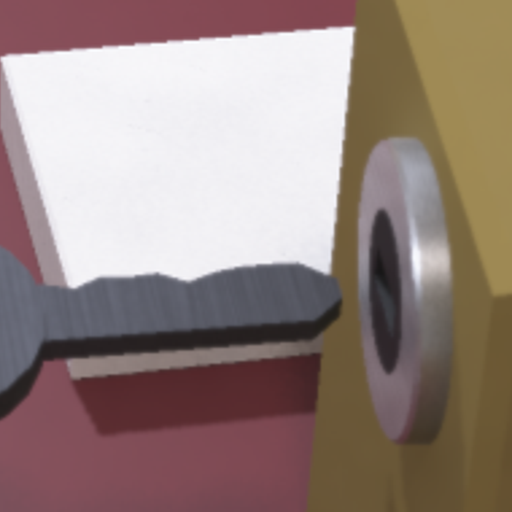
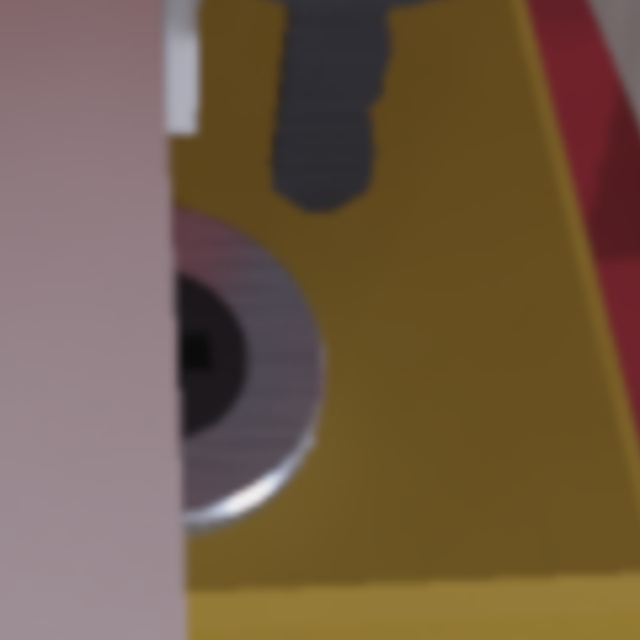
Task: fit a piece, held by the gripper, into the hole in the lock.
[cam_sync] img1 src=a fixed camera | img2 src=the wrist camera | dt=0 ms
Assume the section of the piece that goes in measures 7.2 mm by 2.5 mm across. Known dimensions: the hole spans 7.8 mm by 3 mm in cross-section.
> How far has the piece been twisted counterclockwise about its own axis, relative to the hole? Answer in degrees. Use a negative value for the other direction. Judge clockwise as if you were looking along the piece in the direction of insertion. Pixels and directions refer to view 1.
-5
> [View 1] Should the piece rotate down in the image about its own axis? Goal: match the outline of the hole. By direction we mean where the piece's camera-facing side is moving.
no
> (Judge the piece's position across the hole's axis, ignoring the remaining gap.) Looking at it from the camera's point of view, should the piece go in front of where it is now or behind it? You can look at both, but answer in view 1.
front
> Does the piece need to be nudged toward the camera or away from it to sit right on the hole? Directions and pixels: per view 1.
Toward it
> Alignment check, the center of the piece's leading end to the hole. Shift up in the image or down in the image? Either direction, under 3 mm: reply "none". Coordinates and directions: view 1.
none
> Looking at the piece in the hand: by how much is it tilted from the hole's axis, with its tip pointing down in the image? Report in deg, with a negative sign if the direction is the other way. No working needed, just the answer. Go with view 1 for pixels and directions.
-3
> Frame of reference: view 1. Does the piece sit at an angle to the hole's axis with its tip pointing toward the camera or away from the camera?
away
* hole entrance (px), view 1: (385, 290)
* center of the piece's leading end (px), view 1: (338, 297)
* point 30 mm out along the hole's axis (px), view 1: (13, 299)
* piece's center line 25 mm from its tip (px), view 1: (54, 318)
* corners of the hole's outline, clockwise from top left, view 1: (378, 245), (395, 307), (392, 337), (375, 274)
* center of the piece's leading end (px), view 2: (317, 197)
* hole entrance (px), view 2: (155, 352)
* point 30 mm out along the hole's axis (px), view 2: (202, 115)
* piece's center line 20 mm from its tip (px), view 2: (338, 42)
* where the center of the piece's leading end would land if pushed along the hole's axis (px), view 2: (316, 202)
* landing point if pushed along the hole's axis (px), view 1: (346, 297)
